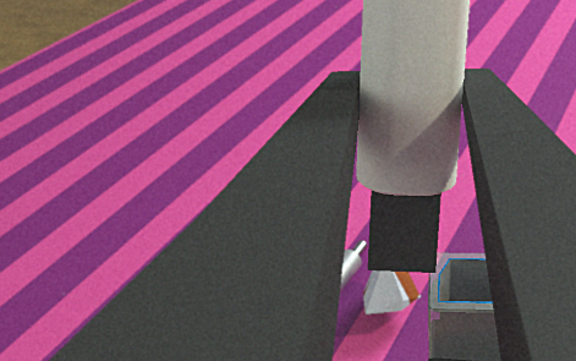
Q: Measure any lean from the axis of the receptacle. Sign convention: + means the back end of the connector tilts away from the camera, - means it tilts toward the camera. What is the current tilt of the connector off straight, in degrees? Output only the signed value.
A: +12
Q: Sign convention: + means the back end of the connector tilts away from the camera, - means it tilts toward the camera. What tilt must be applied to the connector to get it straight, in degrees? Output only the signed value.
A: -12
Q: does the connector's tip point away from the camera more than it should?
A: no
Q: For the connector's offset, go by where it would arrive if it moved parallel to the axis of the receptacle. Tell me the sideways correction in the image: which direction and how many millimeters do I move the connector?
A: Right, 14.3 mm
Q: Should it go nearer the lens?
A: Yes
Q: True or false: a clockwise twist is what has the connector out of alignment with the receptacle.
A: False
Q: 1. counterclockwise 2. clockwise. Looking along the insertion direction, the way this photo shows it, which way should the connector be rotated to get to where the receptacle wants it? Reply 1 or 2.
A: 2
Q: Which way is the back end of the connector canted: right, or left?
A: It's canted right.
